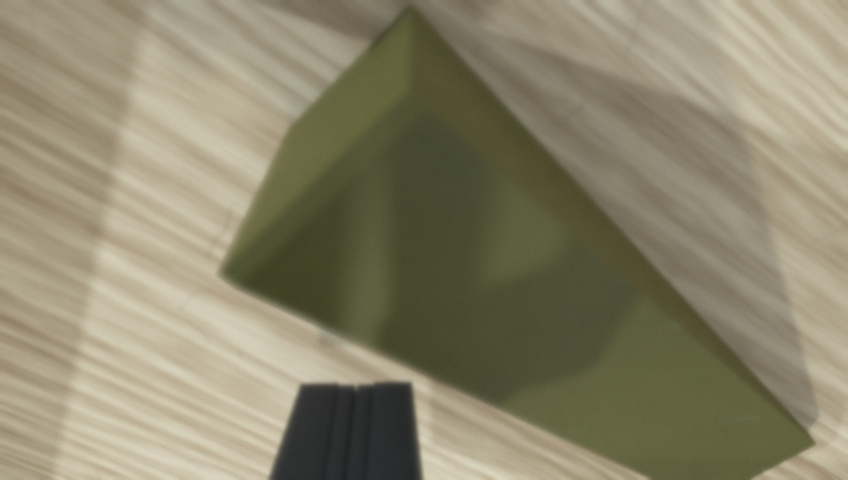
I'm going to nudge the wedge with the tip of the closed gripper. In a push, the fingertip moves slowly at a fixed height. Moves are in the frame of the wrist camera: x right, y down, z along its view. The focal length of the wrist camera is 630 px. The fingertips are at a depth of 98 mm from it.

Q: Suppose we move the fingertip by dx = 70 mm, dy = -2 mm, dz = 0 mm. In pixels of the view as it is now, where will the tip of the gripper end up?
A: (813, 409)

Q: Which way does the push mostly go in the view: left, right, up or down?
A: right

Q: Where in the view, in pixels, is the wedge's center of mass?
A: (544, 293)

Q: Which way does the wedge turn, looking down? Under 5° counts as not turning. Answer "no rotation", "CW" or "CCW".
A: CCW
